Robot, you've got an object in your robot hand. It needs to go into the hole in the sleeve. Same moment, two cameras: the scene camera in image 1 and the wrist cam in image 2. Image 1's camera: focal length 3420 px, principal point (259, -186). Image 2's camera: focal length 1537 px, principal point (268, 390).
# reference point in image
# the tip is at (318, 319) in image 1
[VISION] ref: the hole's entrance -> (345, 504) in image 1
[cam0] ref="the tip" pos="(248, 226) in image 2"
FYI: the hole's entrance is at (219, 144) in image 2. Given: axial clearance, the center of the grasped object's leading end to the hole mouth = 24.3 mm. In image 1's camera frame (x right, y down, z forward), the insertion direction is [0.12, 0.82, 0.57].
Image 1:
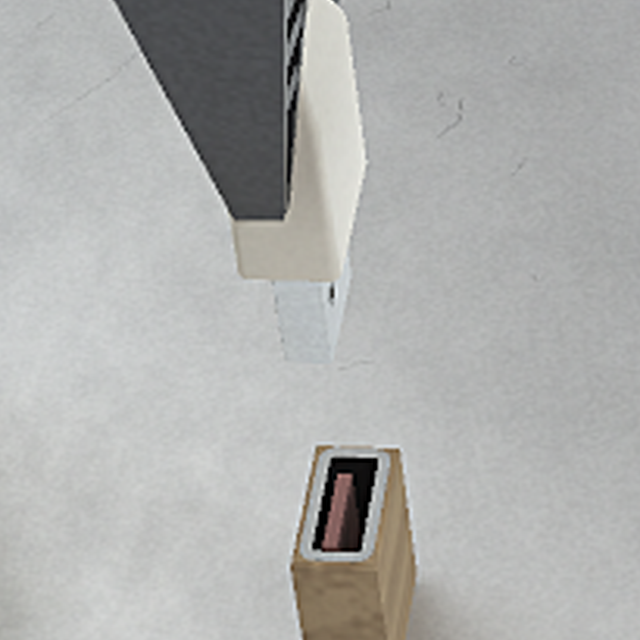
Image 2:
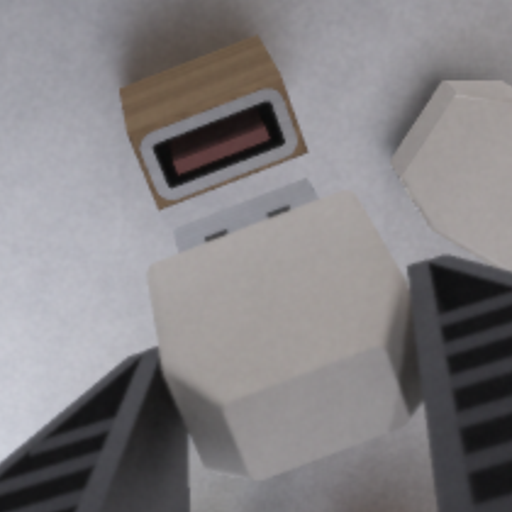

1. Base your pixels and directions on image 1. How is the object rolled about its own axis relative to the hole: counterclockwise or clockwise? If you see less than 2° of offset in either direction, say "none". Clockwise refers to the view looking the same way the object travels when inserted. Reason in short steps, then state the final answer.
Across its tip, its midline runs from (294, 318) to (342, 319)
Matched to the hole, that would run from (294, 318) to (342, 319)
So it's rolled about 0°
Answer: none
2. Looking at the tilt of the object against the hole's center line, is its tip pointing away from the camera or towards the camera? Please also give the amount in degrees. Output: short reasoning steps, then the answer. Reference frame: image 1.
Tip at (318, 319)
10 mm back along its center line: (306, 237)
If it were straight, that would be at (306, 237)
The difference has a component of 0.0 px away from the camera
At about 7.38 px/mm, that's 0.0 / 7.38 = 0.0 mm
Its back end leans asin(0.0 / 10) = 0° that way
Answer: 0°
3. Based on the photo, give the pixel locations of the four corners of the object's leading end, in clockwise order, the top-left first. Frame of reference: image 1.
(305, 273), (352, 275), (332, 365), (284, 364)
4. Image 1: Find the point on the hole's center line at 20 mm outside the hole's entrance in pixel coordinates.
(322, 352)
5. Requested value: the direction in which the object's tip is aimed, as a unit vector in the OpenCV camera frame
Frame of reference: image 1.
[0.12, 0.82, 0.57]
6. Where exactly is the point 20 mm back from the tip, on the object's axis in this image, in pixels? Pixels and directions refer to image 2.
(282, 319)
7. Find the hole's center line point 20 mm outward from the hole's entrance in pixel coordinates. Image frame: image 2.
(243, 211)
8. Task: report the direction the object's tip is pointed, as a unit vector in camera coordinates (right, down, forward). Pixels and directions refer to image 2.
[-0.13, -0.43, 0.90]
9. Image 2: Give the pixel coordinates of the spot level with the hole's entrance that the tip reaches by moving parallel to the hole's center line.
(218, 143)
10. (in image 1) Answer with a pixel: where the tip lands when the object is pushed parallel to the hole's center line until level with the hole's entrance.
(346, 504)
